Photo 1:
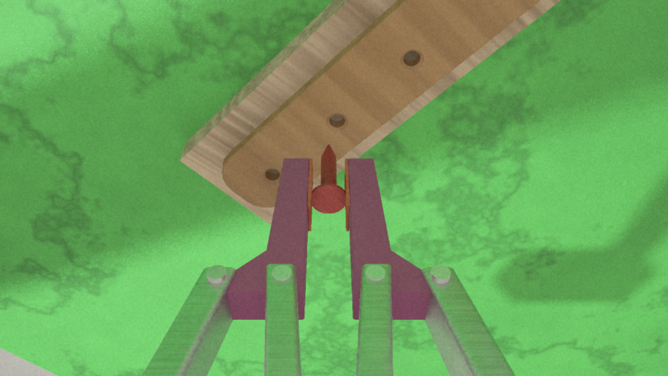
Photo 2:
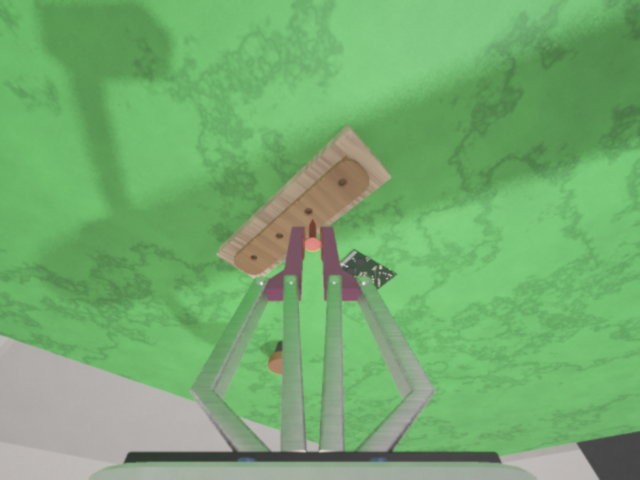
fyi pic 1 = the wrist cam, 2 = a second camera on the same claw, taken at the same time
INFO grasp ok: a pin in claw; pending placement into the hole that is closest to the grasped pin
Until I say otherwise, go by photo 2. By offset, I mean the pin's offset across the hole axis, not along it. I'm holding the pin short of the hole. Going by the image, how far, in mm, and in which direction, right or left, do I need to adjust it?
2.9 mm, left
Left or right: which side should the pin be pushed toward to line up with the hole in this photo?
left
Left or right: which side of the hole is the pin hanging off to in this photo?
right
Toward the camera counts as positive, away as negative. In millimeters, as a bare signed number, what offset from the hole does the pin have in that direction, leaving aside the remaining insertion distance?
1.2
